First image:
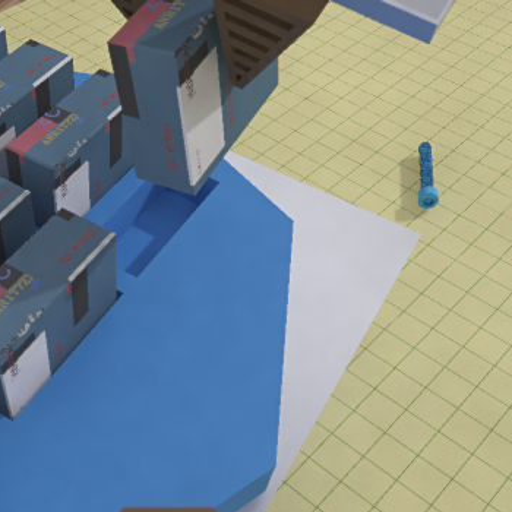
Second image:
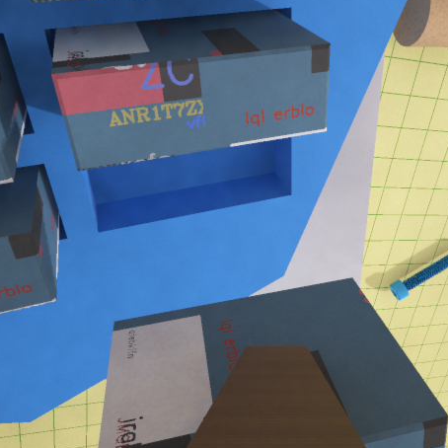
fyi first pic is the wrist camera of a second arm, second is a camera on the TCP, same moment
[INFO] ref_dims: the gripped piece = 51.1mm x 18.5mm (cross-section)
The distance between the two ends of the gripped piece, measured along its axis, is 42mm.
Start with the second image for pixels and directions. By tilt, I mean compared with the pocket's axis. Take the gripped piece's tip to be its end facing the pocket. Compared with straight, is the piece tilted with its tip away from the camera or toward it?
It's tilted with its tip away from the camera.

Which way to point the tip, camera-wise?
Toward the camera.

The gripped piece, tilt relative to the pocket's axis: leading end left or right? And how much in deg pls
Right, 4.0 degrees

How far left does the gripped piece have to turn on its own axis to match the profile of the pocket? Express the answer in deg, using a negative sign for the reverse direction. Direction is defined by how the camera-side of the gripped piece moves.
-0.7

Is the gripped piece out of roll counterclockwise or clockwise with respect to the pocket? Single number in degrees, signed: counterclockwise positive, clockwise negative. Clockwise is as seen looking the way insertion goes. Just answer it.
0.7

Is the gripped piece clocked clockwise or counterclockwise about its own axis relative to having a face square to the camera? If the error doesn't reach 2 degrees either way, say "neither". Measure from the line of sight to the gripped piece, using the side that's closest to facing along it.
Clockwise

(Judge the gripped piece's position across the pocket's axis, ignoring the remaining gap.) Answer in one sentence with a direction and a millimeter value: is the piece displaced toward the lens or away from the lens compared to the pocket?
It is displaced 16.7 mm away from the lens.
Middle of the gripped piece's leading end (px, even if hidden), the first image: (210, 131)
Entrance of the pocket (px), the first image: (153, 213)
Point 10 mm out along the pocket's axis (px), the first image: (154, 191)
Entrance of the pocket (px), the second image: (195, 178)
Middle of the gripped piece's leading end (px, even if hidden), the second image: (242, 331)
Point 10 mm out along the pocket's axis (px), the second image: (203, 196)
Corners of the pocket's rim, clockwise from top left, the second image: (78, 158), (291, 125), (291, 195), (98, 232)
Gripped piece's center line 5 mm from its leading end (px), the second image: (245, 345)
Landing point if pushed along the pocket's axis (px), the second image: (203, 230)
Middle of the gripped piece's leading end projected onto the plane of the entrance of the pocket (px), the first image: (197, 234)

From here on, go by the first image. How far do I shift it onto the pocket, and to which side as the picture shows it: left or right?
15.3 mm to the left

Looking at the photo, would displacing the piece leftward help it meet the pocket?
Yes

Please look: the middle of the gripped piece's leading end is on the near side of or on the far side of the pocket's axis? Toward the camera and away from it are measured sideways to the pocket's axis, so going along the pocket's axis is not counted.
Near side

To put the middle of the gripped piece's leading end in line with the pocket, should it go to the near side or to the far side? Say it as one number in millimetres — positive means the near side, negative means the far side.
-7.5

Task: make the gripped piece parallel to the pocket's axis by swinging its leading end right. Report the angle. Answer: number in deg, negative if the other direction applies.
-11.1

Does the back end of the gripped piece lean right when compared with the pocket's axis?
No
